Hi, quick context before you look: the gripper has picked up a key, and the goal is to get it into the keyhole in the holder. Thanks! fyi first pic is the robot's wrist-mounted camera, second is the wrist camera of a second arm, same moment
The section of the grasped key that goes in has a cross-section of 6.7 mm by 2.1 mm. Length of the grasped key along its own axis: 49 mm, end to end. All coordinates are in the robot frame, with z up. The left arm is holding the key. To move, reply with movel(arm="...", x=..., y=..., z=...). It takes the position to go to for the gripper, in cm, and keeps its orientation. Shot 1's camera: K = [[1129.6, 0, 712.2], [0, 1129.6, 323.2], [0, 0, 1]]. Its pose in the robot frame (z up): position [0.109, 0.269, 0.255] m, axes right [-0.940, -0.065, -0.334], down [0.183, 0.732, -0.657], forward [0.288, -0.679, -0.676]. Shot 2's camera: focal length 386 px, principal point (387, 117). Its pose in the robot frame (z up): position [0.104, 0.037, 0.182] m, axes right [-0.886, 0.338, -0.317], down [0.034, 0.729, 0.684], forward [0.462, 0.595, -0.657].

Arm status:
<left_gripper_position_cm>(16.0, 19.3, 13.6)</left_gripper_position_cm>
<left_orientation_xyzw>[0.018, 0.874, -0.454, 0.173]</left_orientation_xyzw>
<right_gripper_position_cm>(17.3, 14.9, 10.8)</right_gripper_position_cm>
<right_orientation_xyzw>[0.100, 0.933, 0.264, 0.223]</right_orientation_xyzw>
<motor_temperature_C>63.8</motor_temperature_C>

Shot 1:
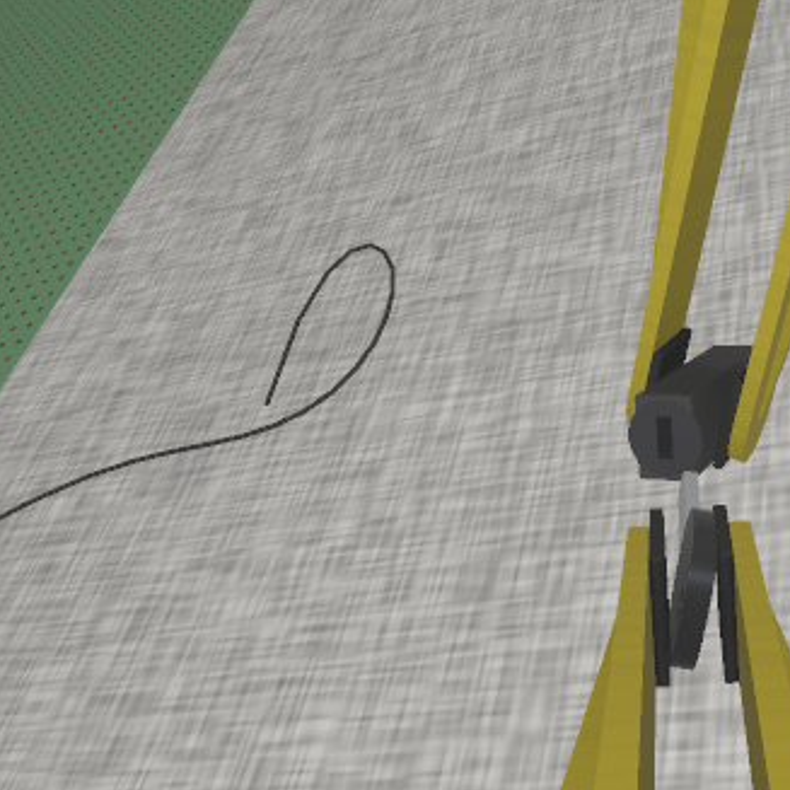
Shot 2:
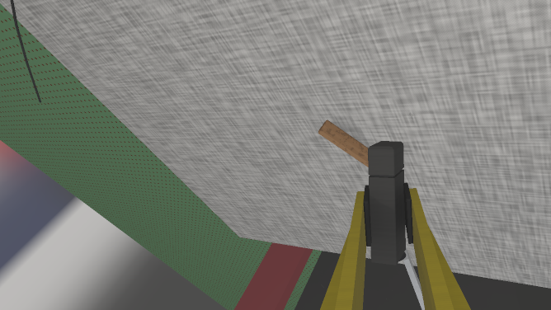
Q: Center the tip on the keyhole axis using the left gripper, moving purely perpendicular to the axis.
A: movel(arm="left", x=16.2, y=18.8, z=14.2)

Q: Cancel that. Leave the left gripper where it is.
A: movel(arm="left", x=16.0, y=19.3, z=13.6)

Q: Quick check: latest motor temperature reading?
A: 63.8 C
